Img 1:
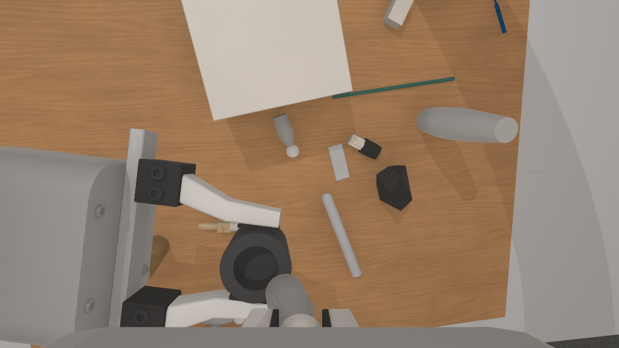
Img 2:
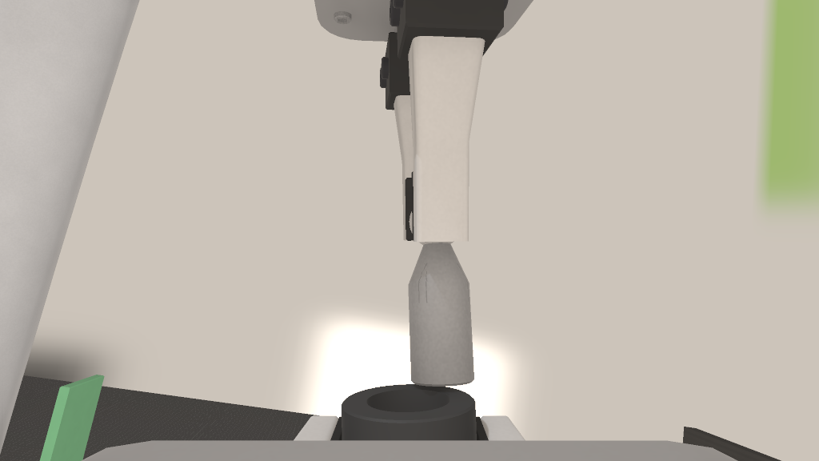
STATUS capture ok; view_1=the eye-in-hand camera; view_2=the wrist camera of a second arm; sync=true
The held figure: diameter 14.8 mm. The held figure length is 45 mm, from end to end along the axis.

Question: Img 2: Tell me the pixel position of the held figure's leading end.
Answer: (442, 381)
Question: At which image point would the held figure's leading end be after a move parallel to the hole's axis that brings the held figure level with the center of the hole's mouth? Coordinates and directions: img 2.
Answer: (442, 384)
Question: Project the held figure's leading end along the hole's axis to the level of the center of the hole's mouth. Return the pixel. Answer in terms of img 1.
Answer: (284, 291)
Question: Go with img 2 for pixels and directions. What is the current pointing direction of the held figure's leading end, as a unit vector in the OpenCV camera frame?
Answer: [0.03, 0.98, -0.17]
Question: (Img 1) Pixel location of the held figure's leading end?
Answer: (284, 292)
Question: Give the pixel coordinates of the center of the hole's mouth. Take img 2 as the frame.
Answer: (408, 399)
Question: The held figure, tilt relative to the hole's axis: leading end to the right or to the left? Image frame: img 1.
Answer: Left
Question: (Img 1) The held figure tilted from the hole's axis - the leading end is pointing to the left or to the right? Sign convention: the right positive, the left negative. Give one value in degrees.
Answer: -5
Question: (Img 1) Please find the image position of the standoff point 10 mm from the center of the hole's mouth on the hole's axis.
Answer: (254, 276)
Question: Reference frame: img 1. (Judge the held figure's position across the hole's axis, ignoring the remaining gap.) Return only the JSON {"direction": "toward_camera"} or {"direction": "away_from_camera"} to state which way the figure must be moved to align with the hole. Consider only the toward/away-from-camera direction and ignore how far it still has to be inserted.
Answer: {"direction": "toward_camera"}
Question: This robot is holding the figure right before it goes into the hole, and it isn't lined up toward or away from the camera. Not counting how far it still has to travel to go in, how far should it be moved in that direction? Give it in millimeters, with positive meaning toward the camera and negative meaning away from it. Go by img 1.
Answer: +9.2 mm
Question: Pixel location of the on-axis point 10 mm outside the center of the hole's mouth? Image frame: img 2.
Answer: (407, 350)
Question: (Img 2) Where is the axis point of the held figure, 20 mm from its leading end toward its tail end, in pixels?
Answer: (439, 295)
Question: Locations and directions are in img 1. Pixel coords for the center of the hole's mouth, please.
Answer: (255, 268)
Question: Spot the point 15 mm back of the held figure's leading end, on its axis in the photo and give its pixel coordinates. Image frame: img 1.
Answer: (289, 307)
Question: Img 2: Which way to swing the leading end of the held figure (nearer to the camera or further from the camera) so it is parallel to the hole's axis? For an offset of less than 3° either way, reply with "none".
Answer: Further
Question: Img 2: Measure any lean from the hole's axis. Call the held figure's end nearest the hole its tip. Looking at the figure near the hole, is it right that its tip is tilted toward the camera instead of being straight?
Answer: Yes
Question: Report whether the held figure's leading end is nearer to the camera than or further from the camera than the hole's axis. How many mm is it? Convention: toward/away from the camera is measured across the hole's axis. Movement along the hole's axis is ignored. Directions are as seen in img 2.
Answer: 12.2 mm further
